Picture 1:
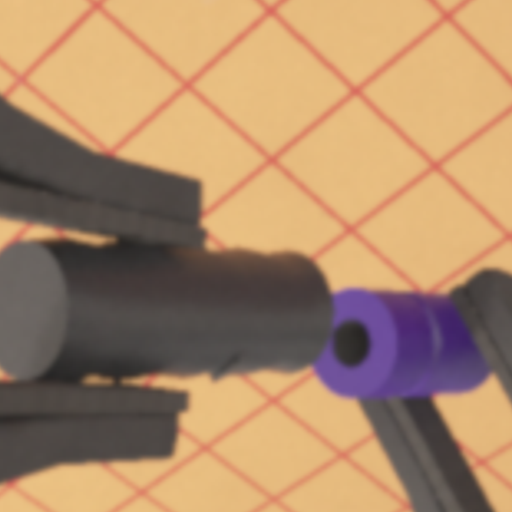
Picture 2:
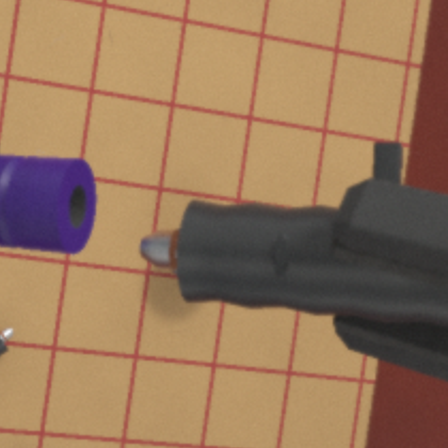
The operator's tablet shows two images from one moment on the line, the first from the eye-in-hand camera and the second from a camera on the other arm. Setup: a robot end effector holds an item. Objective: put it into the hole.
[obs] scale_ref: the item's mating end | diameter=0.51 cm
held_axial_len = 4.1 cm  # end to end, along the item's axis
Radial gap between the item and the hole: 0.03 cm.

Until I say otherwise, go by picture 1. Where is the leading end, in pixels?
x=325, y=312

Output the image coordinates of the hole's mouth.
x=351, y=343

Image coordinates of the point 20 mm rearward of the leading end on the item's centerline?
x=195, y=311

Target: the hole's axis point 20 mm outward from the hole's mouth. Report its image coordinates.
x=235, y=342

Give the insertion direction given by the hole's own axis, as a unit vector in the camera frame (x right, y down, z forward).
[0.64, 0.04, 0.77]

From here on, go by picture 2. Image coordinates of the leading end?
x=143, y=247

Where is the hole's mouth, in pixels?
x=77, y=206

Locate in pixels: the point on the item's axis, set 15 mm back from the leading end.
x=260, y=255

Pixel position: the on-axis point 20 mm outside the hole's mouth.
x=226, y=217

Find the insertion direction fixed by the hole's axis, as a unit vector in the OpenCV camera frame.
[-0.89, -0.06, 0.45]

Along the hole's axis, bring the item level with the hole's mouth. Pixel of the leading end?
x=78, y=241

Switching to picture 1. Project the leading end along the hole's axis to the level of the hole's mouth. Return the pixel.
x=375, y=314

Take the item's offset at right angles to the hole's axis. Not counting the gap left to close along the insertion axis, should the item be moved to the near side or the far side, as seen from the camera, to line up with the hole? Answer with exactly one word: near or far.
far

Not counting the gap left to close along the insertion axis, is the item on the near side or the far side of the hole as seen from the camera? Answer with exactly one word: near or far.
near
